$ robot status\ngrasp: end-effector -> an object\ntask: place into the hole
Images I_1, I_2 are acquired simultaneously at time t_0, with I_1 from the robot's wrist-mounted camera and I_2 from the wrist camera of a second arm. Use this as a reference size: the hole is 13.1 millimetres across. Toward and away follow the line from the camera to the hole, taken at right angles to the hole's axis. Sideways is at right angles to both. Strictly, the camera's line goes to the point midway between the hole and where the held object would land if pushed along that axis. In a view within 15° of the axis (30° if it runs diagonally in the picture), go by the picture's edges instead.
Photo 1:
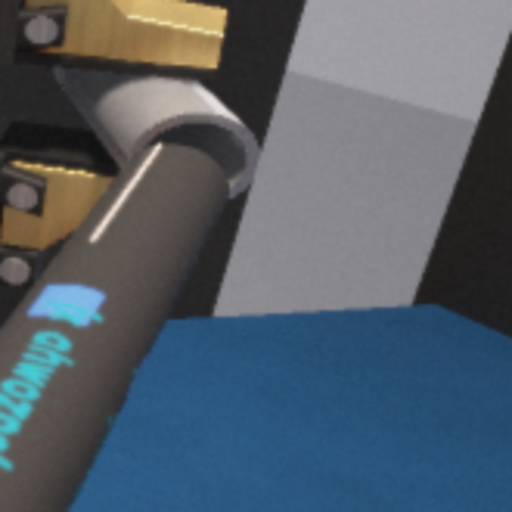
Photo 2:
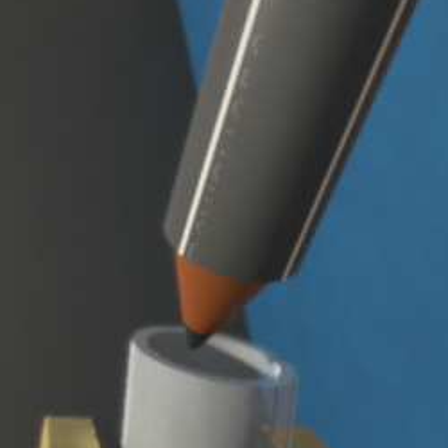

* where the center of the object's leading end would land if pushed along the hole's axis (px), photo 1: (191, 149)
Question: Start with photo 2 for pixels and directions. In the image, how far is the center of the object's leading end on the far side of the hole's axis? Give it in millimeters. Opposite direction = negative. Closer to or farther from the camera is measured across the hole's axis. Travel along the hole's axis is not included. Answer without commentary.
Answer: -1.3
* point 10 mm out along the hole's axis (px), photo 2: (218, 265)
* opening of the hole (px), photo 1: (192, 161)
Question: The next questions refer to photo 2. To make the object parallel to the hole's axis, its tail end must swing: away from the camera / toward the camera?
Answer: away
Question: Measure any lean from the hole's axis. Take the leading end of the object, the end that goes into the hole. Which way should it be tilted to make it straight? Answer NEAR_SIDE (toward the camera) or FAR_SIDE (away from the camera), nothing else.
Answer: NEAR_SIDE
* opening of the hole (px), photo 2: (209, 353)
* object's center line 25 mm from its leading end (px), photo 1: (157, 210)
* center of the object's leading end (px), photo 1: (194, 151)
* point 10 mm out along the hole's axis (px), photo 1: (219, 192)
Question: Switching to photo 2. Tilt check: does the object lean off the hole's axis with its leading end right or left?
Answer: left
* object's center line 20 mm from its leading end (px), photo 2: (245, 197)
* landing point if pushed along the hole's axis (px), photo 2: (192, 353)
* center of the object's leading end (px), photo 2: (192, 345)
